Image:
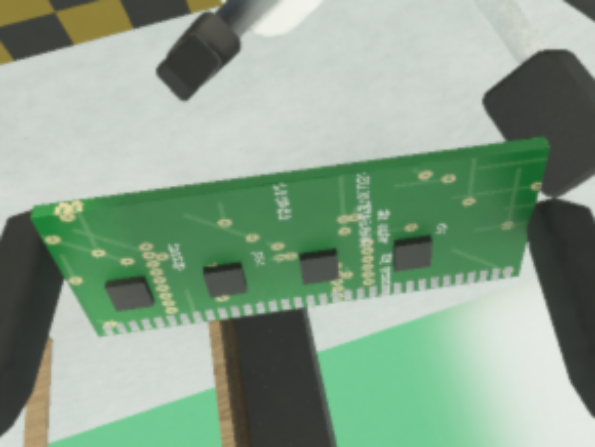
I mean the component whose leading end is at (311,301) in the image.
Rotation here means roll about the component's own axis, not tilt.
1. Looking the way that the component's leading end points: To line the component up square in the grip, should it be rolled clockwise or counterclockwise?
clockwise
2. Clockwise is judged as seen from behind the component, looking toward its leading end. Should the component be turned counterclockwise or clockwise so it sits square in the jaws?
clockwise
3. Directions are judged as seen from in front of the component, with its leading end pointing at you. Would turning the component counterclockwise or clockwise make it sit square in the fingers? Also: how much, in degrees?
5° counterclockwise
